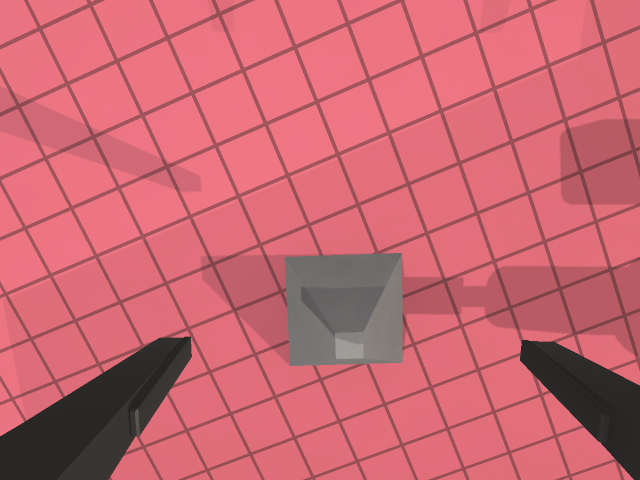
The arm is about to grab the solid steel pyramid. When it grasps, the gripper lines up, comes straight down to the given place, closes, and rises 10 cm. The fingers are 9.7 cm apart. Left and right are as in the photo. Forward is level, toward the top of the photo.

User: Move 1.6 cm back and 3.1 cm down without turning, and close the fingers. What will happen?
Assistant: The fingers miss it, and close on air.

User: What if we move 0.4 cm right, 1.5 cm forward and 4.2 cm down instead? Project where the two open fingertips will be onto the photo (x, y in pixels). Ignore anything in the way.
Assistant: (233, 264) and (486, 266)

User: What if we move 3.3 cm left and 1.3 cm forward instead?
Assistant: (77, 303) and (410, 306)

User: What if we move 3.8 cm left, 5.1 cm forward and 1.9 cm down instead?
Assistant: (81, 170) and (387, 172)

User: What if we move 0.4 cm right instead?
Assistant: (206, 346) and (534, 349)

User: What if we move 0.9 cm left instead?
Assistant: (160, 346) and (488, 349)

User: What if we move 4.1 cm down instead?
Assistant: (222, 302) and (473, 304)

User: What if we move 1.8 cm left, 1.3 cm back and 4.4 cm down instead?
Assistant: (181, 330) and (424, 332)
